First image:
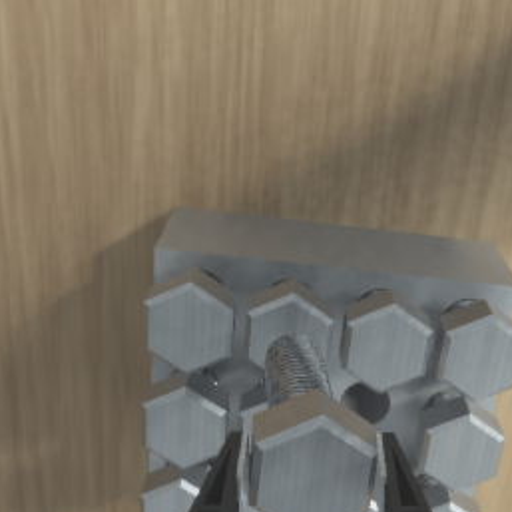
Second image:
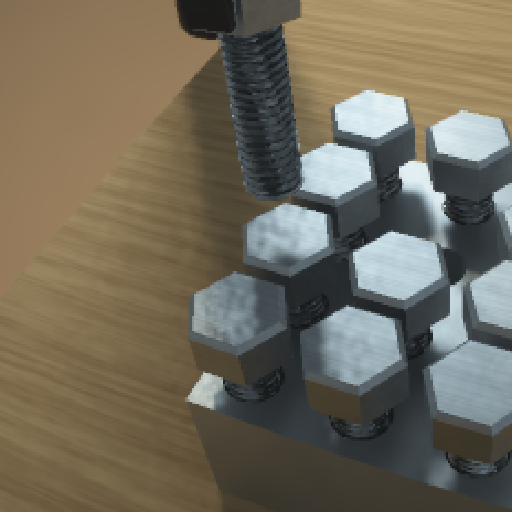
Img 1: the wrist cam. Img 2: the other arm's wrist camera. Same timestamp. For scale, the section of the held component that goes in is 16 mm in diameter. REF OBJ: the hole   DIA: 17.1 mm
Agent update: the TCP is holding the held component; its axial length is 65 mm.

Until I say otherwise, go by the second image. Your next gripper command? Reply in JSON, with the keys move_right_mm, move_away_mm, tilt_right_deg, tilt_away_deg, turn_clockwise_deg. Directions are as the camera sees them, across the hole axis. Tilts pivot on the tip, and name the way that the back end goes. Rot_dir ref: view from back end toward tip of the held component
{"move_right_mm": 43.2, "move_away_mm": 7.9, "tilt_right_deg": 0, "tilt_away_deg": -5, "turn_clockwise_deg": 0}
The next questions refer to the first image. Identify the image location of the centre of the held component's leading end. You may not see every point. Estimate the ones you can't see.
(293, 359)
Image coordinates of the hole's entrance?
(364, 404)
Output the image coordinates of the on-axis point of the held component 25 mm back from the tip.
(300, 398)
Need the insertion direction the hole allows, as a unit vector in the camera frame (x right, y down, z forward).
[-0.04, -0.48, 0.88]
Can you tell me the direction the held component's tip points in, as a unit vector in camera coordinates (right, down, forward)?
[-0.11, -0.44, 0.89]
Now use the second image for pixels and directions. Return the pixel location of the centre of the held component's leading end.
(274, 183)
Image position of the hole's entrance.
(437, 267)
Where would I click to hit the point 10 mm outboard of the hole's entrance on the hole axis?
(437, 244)
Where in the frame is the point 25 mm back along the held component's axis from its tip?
(261, 102)
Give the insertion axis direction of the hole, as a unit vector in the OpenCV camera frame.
[0.01, 0.78, 0.63]
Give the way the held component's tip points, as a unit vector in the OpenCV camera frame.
[0.03, 0.83, 0.56]
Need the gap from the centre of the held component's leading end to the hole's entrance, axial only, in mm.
45.6 mm
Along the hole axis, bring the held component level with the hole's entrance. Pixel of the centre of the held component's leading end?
(294, 300)
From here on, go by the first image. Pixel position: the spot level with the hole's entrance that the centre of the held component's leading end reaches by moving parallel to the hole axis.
(295, 299)
